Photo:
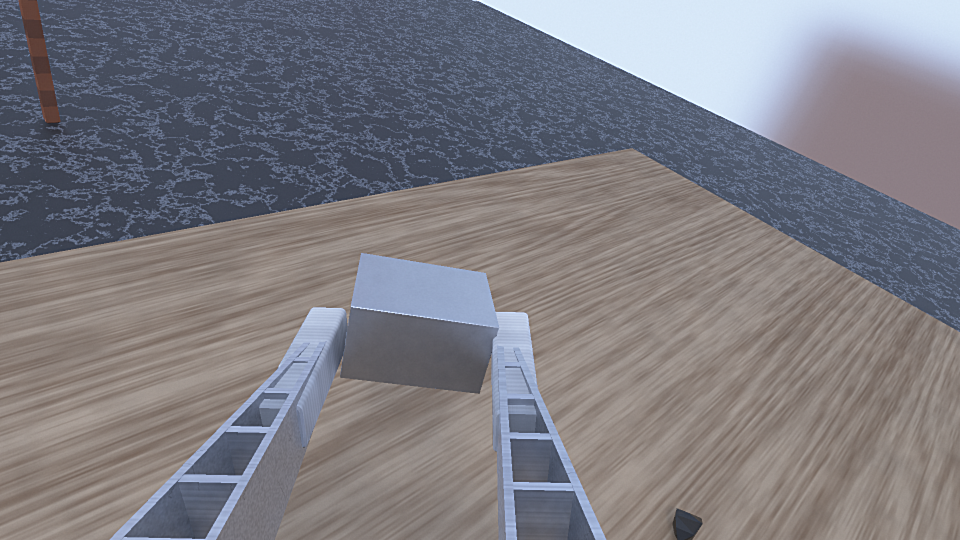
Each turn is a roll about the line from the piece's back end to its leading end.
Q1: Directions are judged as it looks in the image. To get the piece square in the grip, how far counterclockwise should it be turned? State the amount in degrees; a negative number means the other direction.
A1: 12
